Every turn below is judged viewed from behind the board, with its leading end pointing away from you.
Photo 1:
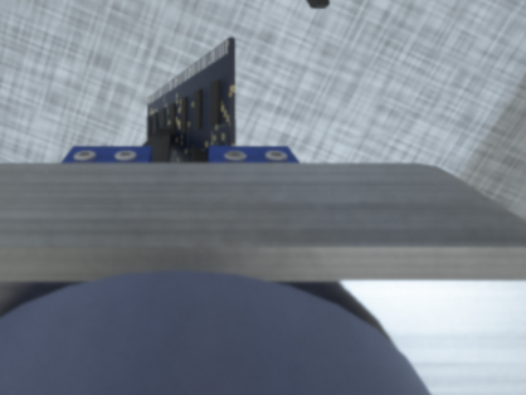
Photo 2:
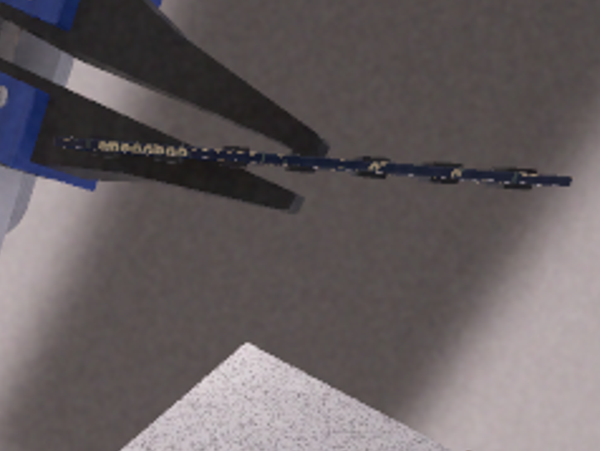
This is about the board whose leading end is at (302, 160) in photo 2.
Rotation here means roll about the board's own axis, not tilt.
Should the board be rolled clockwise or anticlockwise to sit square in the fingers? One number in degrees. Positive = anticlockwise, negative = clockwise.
+17
